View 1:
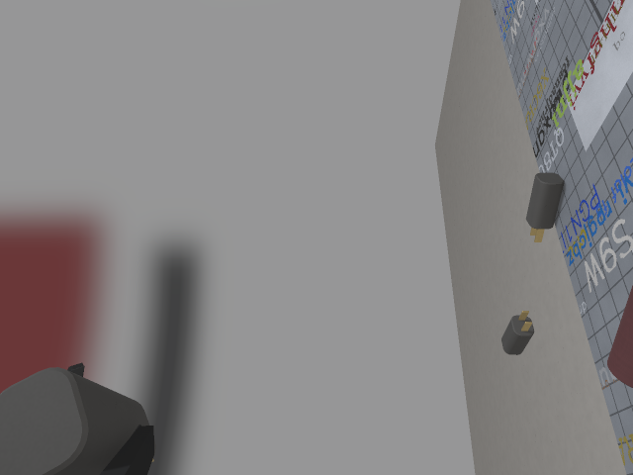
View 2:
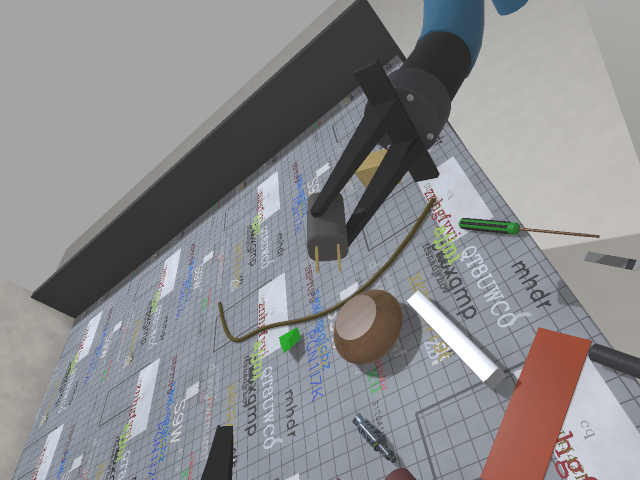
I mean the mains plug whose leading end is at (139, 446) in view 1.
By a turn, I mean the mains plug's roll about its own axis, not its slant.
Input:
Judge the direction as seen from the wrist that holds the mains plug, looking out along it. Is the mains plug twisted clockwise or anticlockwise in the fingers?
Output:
anticlockwise

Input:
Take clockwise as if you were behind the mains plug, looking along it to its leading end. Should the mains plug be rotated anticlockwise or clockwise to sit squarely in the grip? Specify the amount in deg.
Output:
26 degrees clockwise
